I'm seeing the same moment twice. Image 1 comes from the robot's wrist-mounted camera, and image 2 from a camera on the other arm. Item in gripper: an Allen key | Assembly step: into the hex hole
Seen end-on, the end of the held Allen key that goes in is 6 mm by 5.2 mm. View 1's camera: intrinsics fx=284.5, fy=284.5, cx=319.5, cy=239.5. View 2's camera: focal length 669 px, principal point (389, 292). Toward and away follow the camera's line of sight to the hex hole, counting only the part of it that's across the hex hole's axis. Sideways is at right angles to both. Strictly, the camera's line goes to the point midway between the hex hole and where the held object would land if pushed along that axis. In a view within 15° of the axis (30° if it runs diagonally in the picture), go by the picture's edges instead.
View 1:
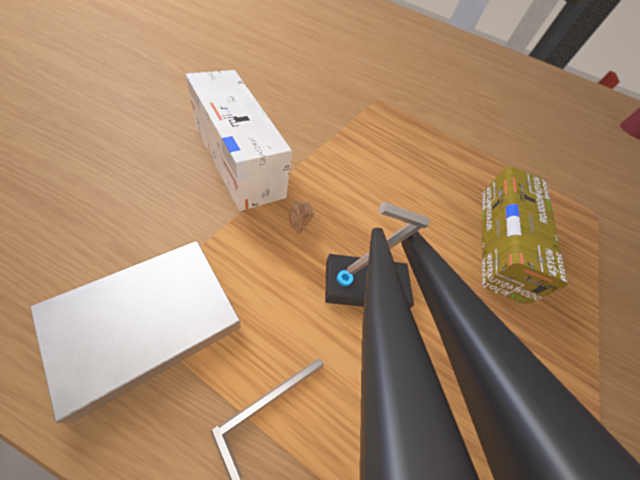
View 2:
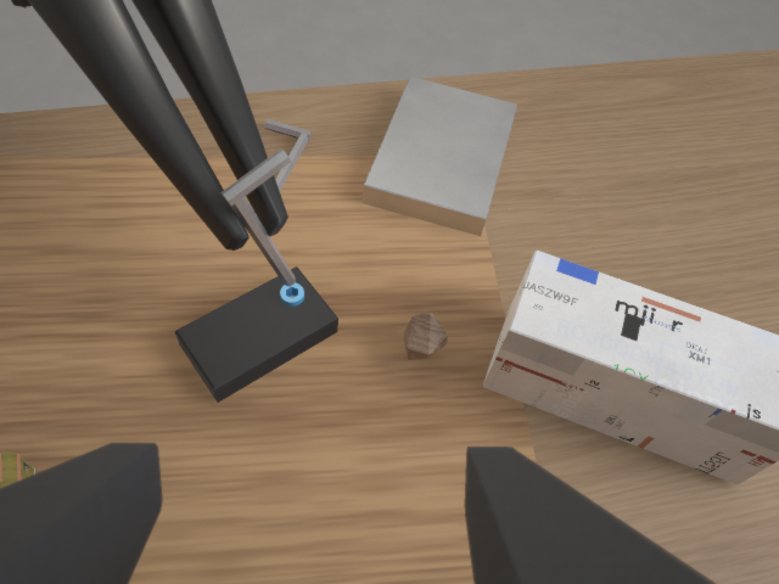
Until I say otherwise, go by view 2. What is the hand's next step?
Tilt the Allen key's top 15° right and 5° farther from the camera, pivoting on its tip. Shift the Allen key 0.7 mm right. Then slide it straight in.
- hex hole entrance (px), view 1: (345, 277)
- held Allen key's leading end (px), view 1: (350, 270)
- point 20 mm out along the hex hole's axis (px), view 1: (353, 263)
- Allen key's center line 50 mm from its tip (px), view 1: (398, 237)
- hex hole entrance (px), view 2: (292, 292)
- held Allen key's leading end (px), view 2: (289, 281)
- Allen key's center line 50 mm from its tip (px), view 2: (250, 220)
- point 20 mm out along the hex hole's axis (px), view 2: (290, 267)
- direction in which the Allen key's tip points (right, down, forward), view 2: [0.17, 0.44, 0.88]
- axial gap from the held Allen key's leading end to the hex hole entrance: 9.7 mm
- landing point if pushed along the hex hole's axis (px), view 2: (290, 293)
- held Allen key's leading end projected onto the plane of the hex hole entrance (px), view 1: (346, 277)
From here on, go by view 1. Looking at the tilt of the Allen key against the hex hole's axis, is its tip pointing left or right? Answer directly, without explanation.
left
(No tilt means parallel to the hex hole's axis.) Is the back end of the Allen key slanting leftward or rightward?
It slants rightward.
